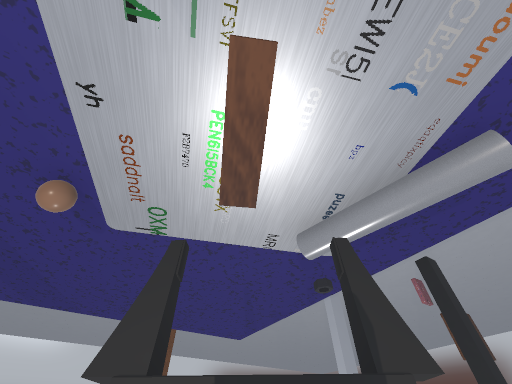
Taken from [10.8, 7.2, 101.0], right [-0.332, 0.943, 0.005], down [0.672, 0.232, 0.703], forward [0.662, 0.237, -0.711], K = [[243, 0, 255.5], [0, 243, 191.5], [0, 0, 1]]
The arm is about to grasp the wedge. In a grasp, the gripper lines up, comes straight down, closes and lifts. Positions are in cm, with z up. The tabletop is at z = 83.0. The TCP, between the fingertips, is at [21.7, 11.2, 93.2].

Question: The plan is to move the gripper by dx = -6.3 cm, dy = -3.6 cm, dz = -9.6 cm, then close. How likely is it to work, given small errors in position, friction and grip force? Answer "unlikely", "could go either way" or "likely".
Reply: could go either way

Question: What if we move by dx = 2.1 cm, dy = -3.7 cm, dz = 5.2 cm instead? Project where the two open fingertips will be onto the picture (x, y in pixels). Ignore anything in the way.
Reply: [72, 354] and [257, 352]

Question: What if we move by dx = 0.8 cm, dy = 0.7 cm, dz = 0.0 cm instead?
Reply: [196, 253] and [333, 251]

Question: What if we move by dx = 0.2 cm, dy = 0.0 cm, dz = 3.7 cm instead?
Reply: [171, 313] and [346, 311]

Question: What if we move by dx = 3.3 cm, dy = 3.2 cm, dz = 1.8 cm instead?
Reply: [225, 303] and [353, 302]

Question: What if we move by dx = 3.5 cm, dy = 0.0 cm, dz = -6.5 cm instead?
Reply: [196, 200] and [291, 198]

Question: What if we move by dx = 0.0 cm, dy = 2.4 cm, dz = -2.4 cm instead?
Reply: [231, 218] and [354, 217]

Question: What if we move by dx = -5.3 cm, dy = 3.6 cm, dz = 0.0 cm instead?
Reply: [283, 196] and [461, 193]
